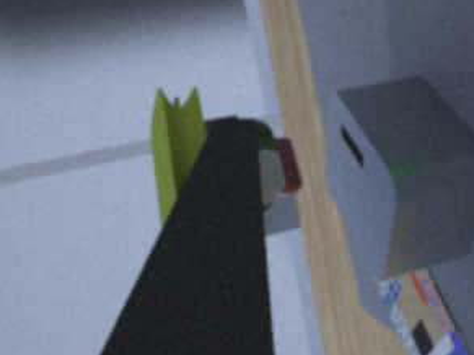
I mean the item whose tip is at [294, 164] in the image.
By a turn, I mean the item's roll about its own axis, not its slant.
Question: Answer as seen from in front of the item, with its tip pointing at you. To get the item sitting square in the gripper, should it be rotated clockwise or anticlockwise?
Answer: clockwise
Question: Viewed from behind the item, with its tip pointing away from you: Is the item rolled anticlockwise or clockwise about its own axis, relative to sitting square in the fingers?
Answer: clockwise
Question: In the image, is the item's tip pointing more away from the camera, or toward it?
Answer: away
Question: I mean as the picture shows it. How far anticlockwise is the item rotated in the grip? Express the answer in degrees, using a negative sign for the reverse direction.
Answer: -20
